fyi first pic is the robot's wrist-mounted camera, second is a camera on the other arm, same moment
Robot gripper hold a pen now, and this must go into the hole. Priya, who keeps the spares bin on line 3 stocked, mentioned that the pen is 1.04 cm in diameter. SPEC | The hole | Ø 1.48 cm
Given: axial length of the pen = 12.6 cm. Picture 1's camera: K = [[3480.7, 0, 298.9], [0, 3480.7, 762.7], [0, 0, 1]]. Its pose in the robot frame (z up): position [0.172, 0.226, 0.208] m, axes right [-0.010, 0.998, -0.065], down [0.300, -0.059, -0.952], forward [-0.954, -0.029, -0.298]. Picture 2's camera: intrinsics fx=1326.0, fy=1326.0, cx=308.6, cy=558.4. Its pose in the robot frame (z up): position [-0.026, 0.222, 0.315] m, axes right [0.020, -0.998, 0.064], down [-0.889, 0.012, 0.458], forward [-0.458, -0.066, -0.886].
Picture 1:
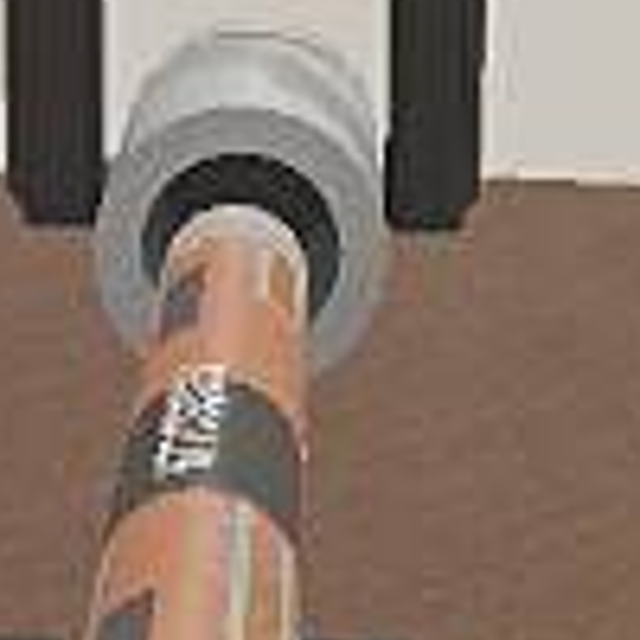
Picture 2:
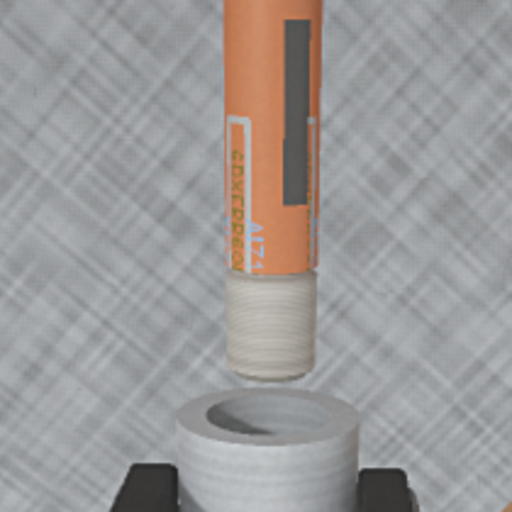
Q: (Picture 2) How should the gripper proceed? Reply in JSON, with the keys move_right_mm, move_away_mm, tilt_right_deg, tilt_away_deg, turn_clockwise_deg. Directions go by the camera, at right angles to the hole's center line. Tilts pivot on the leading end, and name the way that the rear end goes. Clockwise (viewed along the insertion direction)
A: {"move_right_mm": -0.3, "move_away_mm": -0.5, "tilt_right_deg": 0, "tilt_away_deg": 0, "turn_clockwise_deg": 0}
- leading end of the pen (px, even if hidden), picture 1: x=234, y=274
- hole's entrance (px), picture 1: x=240, y=253
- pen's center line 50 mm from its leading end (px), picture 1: x=213, y=454
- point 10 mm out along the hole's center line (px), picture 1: x=237, y=281
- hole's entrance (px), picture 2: x=268, y=414
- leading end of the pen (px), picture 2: x=271, y=372
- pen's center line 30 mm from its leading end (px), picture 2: x=272, y=101
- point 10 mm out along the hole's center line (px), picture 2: x=268, y=331
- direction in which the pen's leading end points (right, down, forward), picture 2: [-0.02, 0.91, 0.42]
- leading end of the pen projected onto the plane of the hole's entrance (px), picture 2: x=270, y=413
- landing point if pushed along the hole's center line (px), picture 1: x=236, y=259
